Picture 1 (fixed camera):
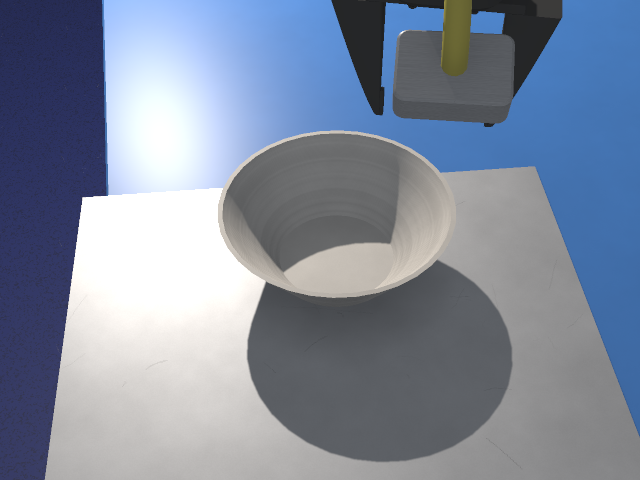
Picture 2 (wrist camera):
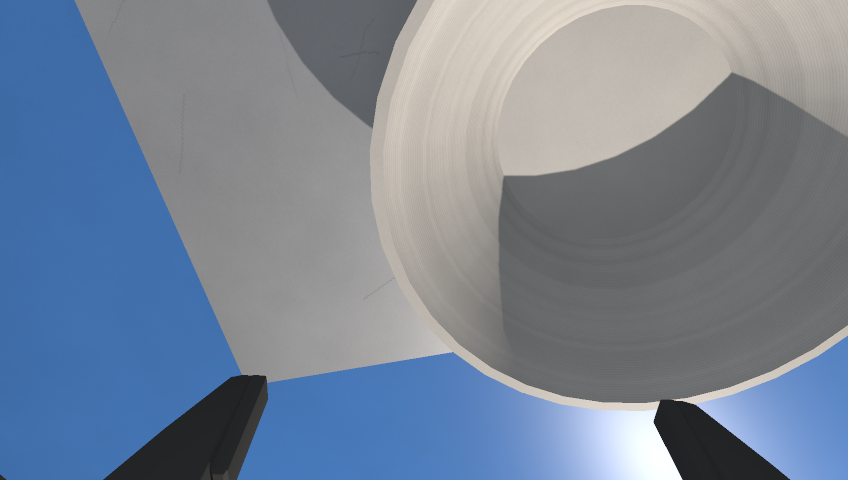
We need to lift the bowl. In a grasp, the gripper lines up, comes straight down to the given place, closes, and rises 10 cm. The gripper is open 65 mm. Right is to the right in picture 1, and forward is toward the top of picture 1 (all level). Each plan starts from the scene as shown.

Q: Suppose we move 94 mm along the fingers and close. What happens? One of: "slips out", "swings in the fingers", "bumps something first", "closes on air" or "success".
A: swings in the fingers

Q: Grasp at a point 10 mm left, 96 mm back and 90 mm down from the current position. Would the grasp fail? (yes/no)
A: yes

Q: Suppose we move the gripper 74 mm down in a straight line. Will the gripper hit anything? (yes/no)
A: no
